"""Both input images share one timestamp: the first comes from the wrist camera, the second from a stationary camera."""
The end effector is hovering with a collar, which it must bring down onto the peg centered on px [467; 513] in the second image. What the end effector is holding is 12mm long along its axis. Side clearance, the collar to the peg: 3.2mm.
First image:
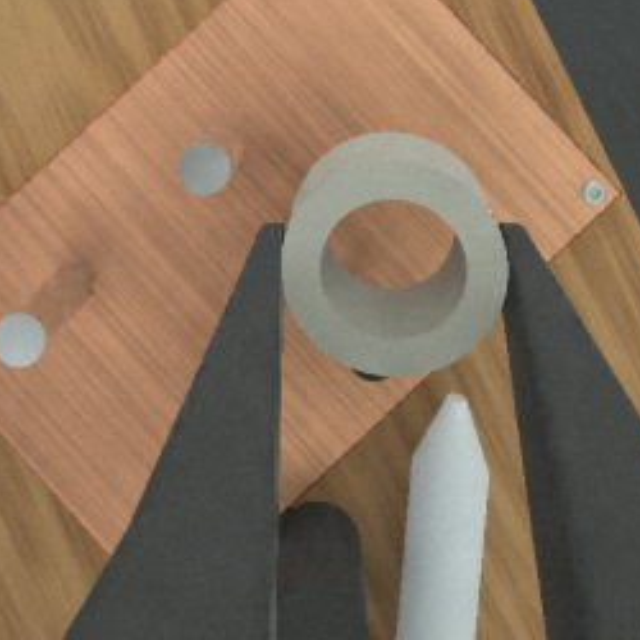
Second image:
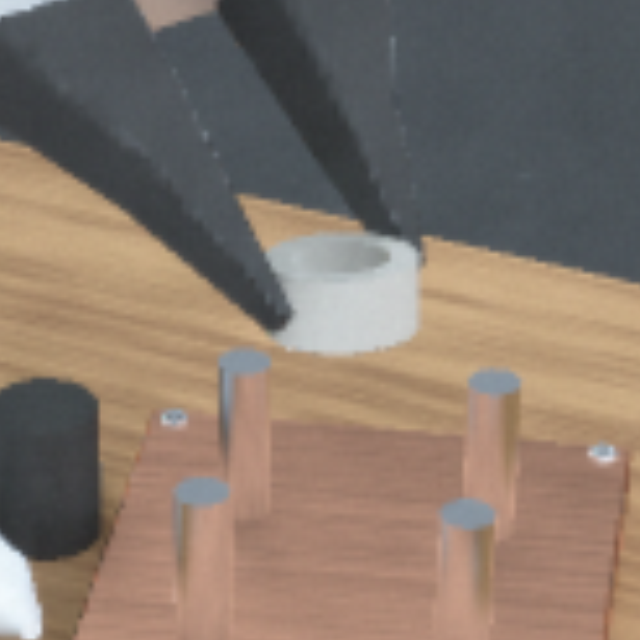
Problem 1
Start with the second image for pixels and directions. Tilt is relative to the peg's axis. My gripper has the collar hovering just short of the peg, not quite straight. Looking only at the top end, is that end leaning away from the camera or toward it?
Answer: Away from the camera.
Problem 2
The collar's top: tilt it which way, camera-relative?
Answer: Toward the camera.
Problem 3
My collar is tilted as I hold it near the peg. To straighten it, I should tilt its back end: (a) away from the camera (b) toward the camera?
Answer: b
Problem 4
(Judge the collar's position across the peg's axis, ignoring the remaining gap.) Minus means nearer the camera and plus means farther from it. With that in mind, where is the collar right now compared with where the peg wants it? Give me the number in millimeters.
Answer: -20.8 mm
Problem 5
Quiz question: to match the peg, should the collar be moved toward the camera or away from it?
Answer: Away from it
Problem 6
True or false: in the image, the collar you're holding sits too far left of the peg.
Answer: True
